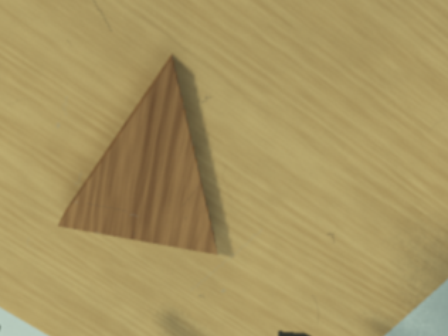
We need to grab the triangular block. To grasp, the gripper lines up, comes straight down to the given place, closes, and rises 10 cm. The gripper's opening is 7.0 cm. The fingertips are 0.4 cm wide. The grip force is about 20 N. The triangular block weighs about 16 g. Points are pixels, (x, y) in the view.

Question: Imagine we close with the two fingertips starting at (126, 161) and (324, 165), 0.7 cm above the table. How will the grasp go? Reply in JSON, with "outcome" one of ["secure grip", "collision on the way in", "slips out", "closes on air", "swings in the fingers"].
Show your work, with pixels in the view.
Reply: Way in: a finger hits the triangular block at (124, 172).
Answer: {"outcome": "collision on the way in"}
